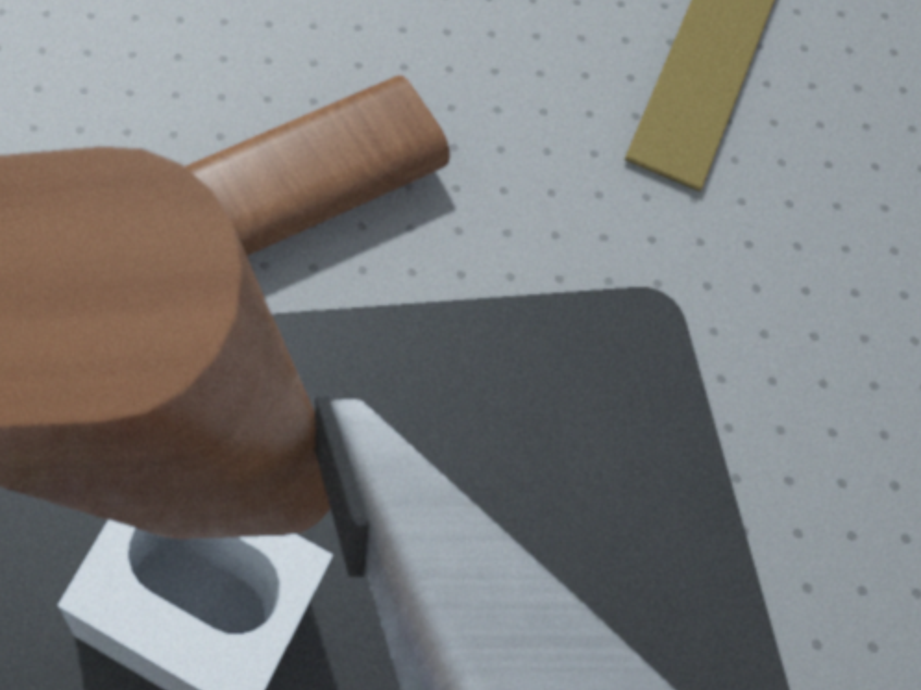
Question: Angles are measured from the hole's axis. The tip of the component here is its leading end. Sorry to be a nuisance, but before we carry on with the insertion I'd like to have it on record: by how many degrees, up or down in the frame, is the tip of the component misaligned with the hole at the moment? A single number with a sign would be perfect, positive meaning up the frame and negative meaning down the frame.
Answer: +8°

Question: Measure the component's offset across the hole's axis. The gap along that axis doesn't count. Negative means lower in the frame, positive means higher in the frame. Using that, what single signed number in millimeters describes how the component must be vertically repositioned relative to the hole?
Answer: +2 mm

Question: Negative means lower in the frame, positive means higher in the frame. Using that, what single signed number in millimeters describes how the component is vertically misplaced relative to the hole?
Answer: -2 mm

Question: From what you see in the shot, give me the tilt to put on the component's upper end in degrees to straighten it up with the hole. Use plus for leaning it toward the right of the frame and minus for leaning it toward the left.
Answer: 11°

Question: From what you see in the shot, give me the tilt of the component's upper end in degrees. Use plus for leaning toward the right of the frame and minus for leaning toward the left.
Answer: -11°

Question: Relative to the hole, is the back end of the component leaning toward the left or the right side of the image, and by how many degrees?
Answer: Toward the left side, 11 degrees

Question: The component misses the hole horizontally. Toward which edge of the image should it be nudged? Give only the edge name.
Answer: left

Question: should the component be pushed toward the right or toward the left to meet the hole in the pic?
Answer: toward the left

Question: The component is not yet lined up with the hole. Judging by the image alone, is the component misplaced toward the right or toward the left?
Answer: Toward the right

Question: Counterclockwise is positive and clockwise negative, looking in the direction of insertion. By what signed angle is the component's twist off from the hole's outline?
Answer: +30°

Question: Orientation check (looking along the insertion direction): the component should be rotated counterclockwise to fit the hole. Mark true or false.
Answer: False

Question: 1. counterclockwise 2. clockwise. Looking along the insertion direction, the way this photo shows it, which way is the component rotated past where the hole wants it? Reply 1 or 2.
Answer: 1
